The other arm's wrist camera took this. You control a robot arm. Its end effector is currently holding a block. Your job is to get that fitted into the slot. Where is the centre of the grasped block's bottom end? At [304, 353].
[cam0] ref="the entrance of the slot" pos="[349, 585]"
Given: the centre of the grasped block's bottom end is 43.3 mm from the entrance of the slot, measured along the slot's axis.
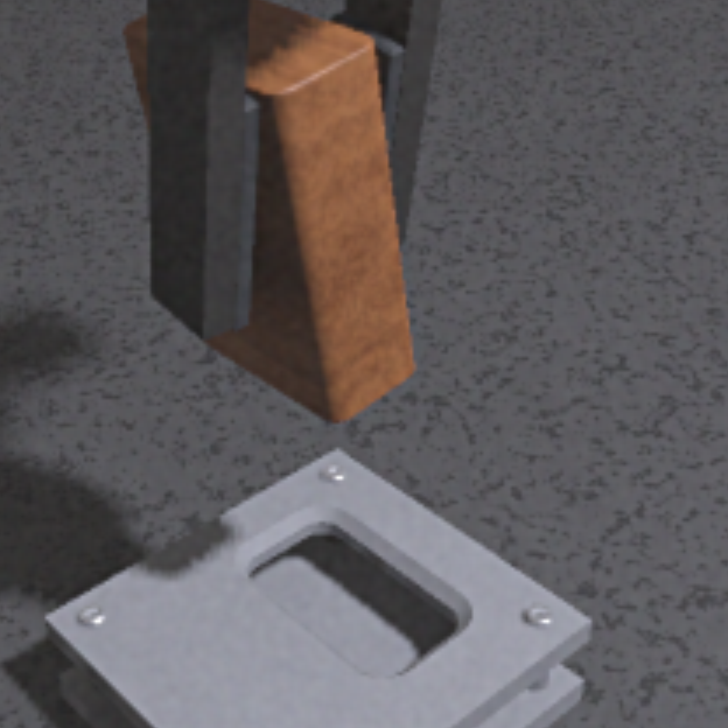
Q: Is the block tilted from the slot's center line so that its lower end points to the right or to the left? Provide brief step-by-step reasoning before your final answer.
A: Lower end at [304, 353]
30 mm back along its center line: [267, 162]
If it were straight, that would be at [294, 152]
The difference has a component of 27.4 px to the left
At about 8.1 px/mm, that's 27.4 / 8.1 = 3.4 mm
Its top leans asin(3.4 / 30) = 7° that way, so its lower end points to the right
So: right

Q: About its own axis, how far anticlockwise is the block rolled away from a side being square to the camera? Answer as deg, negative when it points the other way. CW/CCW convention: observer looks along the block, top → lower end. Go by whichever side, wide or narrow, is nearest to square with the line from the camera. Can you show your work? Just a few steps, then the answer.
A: Across its lower end, its midline runs from [261, 381] to [345, 325]
Square to the camera, that would run from [249, 363] to [359, 342]
So it's rolled about 34° anticlockwise
So: 34

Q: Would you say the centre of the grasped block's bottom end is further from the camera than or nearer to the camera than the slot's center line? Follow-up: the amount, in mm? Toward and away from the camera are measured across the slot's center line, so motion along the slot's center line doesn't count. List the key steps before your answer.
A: Lower end at [304, 353], slot at [349, 585]
Gap along the axis ≈ 43.3 mm
Pushed straight in, it lands at [315, 580]
Its miss has a component of 5.9 px further from the camera
Scale that way ≈ 4.48 px/mm
Offset = 5.9 / 4.48 = 1.3 mm
So: further, 1.3 mm

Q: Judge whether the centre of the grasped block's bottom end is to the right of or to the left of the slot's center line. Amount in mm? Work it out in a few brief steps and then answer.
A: Lower end at [304, 353], slot at [349, 585]
Gap along the axis ≈ 43.3 mm
Pushed straight in, it lands at [315, 580]
Its miss has a component of 34.5 px to the left
Scale that way ≈ 6.38 px/mm
Offset = 34.5 / 6.38 = 5.4 mm
So: left, 5.4 mm

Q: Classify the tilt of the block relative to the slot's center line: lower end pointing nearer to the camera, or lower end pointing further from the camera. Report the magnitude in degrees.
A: further, 4°
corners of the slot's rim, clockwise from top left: [235, 558], [323, 506], [470, 613], [380, 676]
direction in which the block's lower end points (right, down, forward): [0.15, 0.75, 0.65]
